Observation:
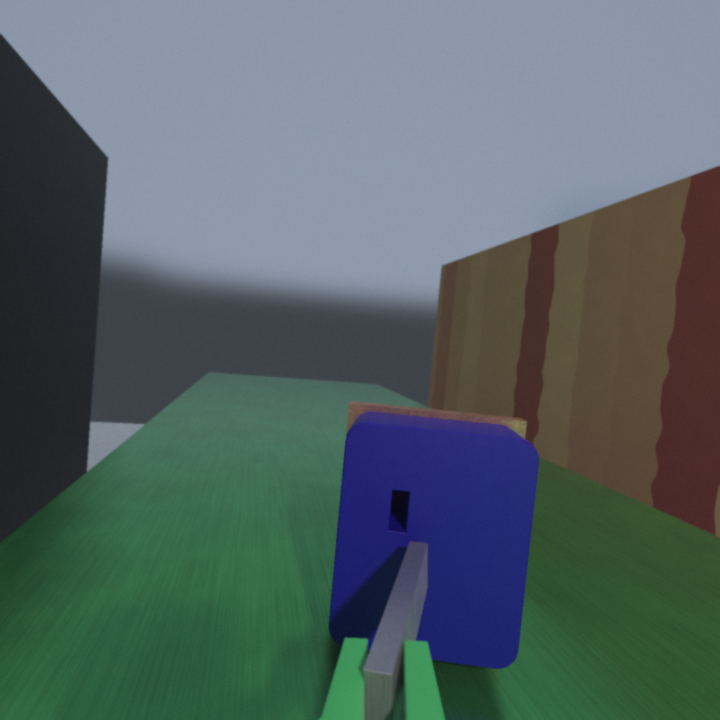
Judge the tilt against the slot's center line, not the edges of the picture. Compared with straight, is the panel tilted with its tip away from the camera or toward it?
It's tilted with its tip away from the camera.

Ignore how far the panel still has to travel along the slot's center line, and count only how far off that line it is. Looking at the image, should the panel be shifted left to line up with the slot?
Yes

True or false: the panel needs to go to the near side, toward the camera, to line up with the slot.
True

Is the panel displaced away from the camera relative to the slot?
Yes

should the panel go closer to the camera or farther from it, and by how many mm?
closer to the camera, 15.8 mm

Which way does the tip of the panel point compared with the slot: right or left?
Right

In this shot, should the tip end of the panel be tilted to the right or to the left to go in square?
It should be tilted to the left.

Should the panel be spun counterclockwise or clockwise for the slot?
Clockwise
